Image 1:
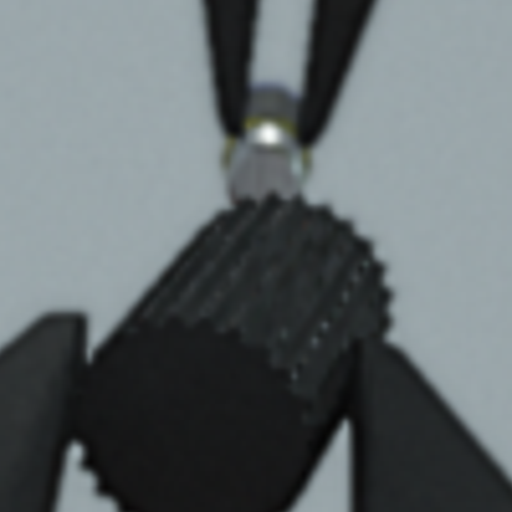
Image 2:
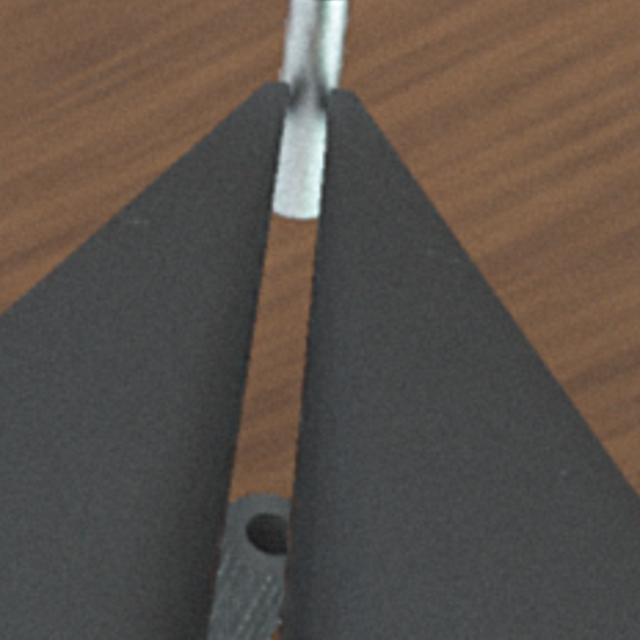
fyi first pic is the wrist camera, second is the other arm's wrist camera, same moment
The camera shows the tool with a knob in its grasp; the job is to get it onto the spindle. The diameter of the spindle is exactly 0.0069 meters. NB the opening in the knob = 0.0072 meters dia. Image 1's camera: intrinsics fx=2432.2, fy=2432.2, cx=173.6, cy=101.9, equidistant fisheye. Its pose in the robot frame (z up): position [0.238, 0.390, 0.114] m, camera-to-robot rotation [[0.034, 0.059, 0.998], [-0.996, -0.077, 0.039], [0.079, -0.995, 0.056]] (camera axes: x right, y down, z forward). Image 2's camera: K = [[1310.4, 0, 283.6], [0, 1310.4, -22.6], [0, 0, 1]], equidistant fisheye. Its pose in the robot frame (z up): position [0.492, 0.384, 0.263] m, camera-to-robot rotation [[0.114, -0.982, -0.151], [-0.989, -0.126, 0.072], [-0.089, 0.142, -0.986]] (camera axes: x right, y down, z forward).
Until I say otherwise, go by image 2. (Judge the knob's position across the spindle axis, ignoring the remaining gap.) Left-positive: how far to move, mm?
2.0 mm
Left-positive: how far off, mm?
-2.0 mm
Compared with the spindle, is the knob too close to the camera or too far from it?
Too far
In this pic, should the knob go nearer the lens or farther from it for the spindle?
Nearer
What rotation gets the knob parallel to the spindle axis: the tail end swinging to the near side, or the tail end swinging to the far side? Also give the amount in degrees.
15 degrees to the near side
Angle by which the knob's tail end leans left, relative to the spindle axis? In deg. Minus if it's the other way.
12
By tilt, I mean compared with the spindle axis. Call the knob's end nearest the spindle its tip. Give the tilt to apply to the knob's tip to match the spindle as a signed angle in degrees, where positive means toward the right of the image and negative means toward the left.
-12°
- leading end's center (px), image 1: (286, 297)
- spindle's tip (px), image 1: (265, 183)
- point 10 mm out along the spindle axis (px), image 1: (264, 192)
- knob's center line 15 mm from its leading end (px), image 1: (225, 384)
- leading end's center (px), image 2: (271, 534)
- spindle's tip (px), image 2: (295, 210)
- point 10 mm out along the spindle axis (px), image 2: (286, 286)
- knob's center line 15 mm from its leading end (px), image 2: (241, 589)
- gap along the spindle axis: 50.2 mm
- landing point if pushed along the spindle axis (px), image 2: (313, 200)
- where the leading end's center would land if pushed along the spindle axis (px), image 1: (284, 224)
